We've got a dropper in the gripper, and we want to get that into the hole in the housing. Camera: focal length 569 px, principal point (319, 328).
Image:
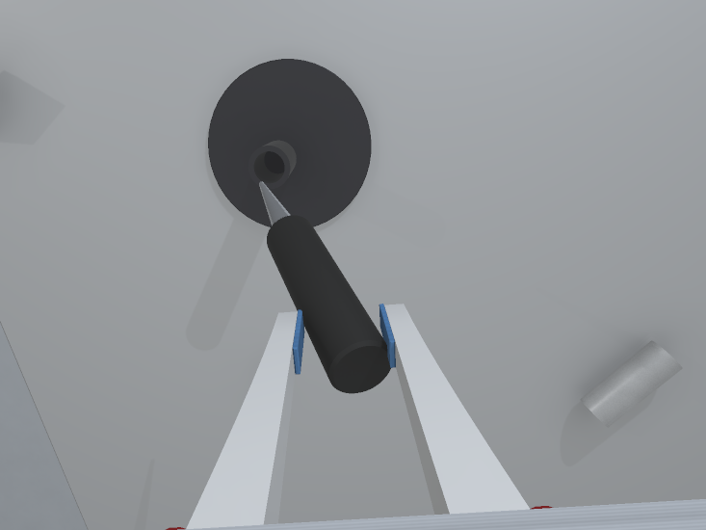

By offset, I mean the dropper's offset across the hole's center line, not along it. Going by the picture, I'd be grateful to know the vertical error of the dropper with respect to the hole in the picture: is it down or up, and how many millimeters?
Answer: Down, 3 mm
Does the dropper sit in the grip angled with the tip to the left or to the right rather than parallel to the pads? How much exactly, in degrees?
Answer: 16 degrees left
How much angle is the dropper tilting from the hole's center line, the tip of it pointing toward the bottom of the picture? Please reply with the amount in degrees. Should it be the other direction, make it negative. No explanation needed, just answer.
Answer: -16
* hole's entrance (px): (269, 167)
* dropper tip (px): (261, 183)
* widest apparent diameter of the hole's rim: 32 px
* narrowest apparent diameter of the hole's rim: 30 px
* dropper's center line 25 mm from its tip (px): (274, 207)
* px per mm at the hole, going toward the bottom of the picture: 2.0
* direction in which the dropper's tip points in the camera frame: [-0.29, -0.58, 0.76]
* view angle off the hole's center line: 7 degrees
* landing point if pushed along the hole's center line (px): (270, 174)
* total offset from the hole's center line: 0.003 m
